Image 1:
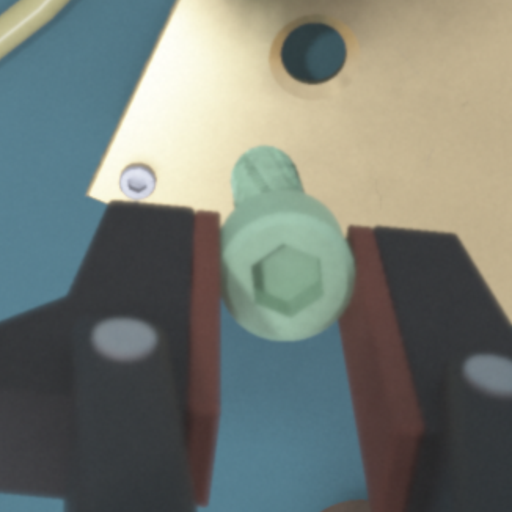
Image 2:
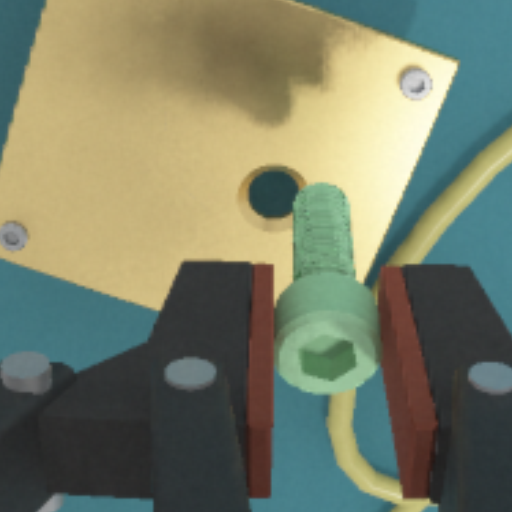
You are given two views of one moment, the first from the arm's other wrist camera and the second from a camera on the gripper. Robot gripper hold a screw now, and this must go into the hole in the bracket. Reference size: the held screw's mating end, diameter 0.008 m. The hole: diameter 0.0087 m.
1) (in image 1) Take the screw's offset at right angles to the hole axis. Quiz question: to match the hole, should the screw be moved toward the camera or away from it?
Toward it

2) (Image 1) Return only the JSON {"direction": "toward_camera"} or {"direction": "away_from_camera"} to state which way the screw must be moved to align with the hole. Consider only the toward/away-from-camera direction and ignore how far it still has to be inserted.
{"direction": "toward_camera"}

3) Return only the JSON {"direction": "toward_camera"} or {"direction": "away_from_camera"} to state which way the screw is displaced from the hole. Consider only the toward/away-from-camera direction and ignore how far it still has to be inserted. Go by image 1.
{"direction": "away_from_camera"}

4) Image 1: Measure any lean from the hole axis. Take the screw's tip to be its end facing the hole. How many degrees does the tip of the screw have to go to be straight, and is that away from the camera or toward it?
9°, toward the camera

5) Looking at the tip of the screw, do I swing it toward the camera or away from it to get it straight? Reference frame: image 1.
Toward

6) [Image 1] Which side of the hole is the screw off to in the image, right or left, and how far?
Left, 8.2 mm

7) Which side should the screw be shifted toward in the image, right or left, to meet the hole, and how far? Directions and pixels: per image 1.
Right, 8.2 mm

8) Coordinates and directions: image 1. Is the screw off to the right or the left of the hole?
It's off to the left.

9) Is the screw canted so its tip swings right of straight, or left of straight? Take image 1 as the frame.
Left
